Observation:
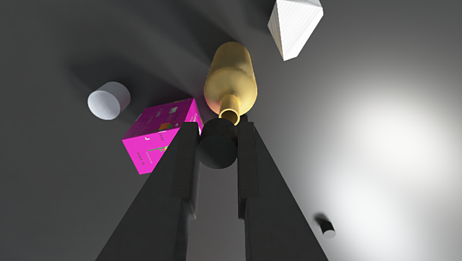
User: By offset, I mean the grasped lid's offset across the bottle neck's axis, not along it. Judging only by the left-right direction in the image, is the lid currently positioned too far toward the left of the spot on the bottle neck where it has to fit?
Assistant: Yes
